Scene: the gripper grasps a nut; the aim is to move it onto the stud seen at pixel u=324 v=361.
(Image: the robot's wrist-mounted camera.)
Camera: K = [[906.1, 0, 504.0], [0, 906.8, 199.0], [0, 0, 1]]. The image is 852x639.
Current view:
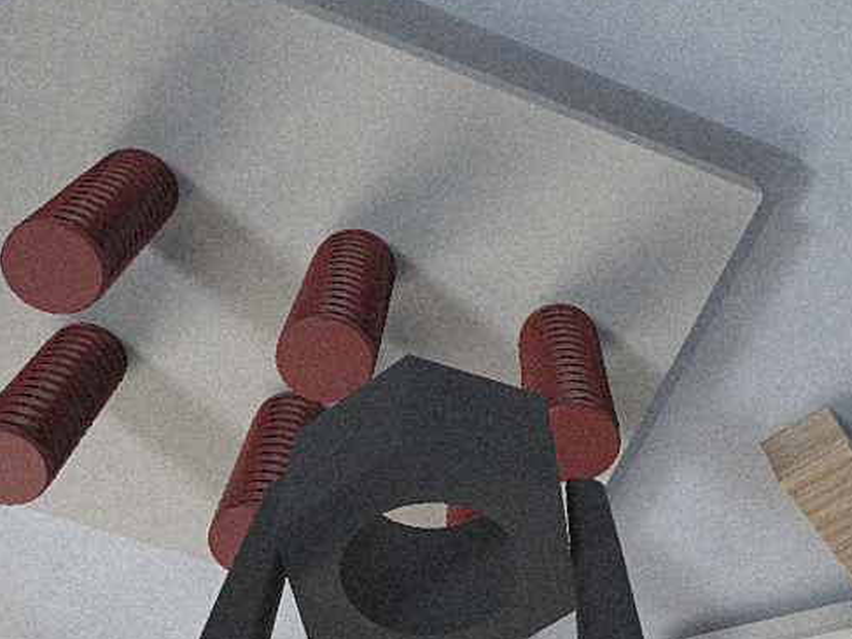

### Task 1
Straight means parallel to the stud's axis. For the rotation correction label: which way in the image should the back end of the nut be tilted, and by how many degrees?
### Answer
Left, 3°
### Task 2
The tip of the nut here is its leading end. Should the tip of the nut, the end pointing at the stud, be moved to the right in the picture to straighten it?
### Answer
Yes
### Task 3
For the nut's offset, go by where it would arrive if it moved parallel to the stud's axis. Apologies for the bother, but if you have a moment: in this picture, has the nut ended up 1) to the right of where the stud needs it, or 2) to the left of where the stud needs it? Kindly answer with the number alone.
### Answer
1
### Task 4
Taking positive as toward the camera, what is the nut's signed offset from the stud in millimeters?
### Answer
+25.7 mm
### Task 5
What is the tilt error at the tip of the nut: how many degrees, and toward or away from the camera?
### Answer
4° toward the camera
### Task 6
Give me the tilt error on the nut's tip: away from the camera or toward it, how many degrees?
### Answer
Toward the camera, 4°
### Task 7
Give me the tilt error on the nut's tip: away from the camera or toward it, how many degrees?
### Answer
Toward the camera, 4°
